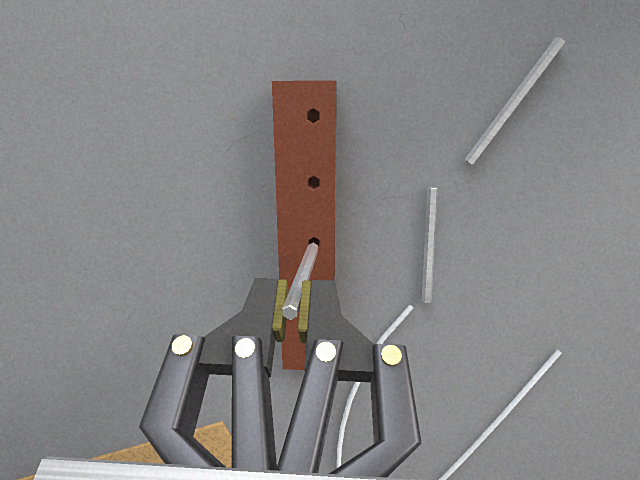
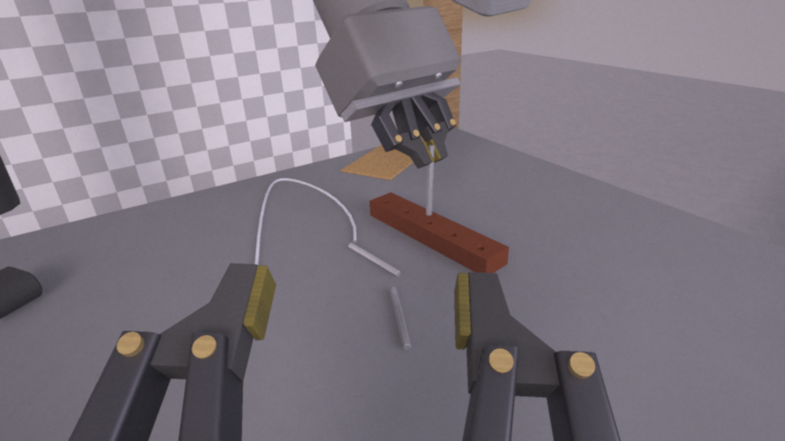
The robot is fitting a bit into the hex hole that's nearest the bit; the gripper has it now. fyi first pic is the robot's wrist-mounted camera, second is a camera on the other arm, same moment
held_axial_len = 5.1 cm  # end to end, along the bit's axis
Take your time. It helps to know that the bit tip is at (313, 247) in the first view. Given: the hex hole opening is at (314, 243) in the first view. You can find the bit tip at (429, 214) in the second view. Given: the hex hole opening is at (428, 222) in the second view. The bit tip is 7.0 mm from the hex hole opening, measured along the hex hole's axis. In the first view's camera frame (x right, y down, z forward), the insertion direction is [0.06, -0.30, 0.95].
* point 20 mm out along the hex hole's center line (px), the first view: (309, 261)
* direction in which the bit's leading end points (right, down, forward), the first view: [0.10, -0.31, 0.95]

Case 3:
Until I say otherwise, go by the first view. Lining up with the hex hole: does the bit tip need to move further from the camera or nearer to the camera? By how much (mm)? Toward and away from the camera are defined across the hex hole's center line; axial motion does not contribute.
further, 0.6 mm

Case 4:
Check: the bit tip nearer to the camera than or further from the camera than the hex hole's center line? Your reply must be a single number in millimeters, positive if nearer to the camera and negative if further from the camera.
0.6
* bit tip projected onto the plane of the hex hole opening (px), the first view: (314, 242)
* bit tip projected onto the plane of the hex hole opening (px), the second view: (429, 223)
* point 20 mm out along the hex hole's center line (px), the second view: (428, 197)

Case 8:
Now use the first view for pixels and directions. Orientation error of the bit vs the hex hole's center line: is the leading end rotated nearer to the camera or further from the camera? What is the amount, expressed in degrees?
nearer, 1 degree
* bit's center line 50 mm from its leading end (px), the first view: (290, 311)

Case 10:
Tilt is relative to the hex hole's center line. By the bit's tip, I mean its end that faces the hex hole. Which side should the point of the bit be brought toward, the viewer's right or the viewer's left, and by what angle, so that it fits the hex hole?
The viewer's left, 2°
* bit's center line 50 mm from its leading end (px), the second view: (431, 147)
